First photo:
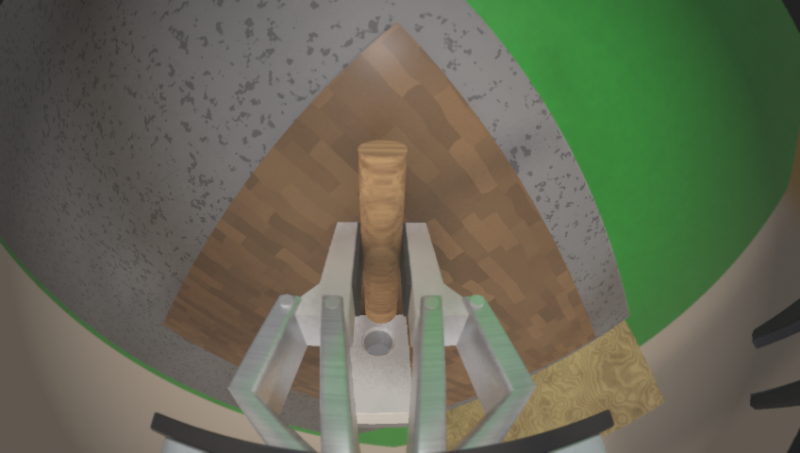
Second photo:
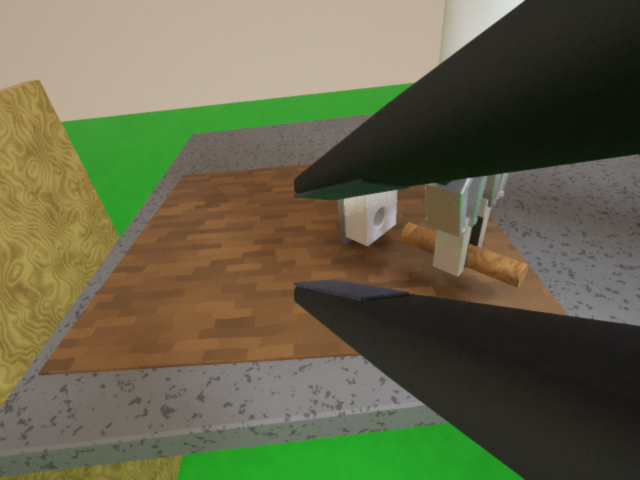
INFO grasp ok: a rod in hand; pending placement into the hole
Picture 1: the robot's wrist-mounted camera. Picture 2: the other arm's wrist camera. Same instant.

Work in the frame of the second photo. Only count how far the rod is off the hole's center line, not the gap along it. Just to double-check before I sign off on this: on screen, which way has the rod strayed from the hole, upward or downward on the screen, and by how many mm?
Downward, 3.7 mm
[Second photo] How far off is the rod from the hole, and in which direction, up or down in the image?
3.7 mm down
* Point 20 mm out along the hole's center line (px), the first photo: x=378, y=323
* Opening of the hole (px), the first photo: x=378, y=340
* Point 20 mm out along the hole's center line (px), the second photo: x=399, y=225
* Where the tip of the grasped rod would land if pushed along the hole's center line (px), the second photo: x=379, y=221
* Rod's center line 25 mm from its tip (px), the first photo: x=381, y=280
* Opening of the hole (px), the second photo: x=380, y=217
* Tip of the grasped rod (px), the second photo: x=406, y=232
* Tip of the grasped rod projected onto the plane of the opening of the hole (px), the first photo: x=380, y=336
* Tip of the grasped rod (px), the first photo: x=381, y=310
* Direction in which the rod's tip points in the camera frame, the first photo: [-0.03, 0.79, 0.61]
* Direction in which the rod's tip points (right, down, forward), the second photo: [-0.72, -0.34, 0.60]
